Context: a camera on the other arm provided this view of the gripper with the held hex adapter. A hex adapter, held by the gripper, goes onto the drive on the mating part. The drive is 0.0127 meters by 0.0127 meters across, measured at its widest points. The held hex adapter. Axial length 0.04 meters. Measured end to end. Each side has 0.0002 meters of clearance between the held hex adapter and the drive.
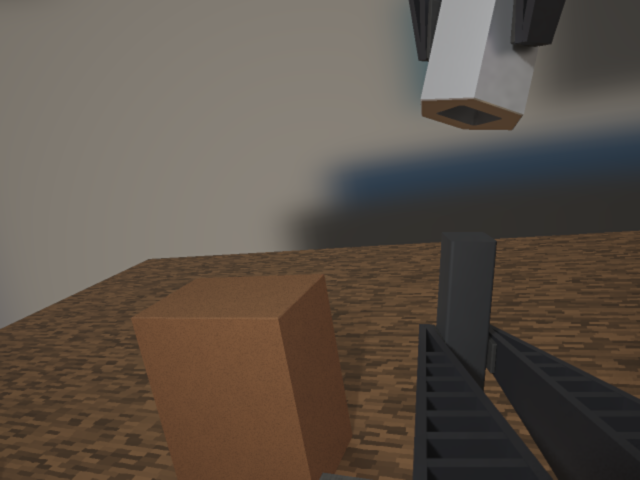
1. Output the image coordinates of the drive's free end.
(468, 236)
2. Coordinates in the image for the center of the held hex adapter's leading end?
(468, 116)
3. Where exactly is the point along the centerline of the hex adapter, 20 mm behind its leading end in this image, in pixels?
(484, 43)
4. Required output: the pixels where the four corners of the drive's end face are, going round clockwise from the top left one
(441, 231), (483, 232), (498, 241), (451, 241)
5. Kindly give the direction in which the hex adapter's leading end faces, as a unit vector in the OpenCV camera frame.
[-0.21, 0.98, 0.03]
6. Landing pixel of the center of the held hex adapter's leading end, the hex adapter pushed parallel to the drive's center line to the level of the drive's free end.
(459, 236)
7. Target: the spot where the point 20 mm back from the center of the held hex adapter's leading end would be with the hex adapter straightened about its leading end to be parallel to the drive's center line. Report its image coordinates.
(473, 36)
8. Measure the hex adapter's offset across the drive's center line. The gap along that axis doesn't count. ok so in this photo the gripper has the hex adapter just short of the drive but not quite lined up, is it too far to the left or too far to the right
too far to the left
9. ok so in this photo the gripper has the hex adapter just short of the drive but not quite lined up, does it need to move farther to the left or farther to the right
farther to the right
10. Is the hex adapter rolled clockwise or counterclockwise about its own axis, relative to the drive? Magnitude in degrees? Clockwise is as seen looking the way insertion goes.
17.5° counterclockwise
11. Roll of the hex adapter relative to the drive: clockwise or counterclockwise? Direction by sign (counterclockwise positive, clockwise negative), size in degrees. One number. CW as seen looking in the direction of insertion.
17.5
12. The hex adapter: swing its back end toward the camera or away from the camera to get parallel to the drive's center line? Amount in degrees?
15.1° toward
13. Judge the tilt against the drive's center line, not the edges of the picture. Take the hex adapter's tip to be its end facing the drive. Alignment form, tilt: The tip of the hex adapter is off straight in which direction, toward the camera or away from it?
The tip is off straight by 15.1° toward the camera.
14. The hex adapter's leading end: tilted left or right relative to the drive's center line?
Left
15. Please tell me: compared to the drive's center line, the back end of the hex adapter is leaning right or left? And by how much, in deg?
8.1° right
